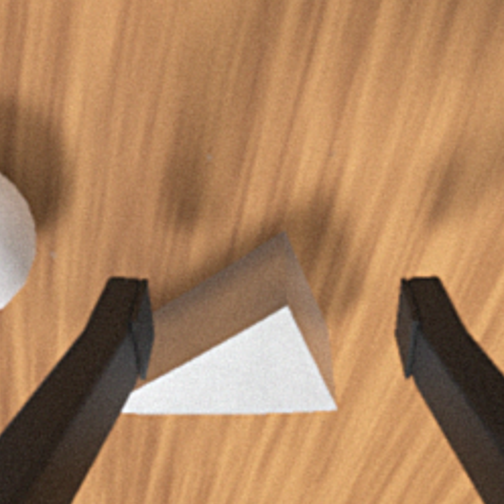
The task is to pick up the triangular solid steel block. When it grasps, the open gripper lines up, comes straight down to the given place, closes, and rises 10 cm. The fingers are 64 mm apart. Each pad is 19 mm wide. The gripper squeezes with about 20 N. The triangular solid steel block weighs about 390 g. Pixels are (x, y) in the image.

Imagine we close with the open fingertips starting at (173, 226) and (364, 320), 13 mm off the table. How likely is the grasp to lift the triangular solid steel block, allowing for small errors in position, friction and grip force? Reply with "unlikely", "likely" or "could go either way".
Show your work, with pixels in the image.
Way in: clear.
The fingers overlap it by 23 mm from their tips.
They meet a corner or a slope.
That's too steep for friction to hold.
Answer: unlikely
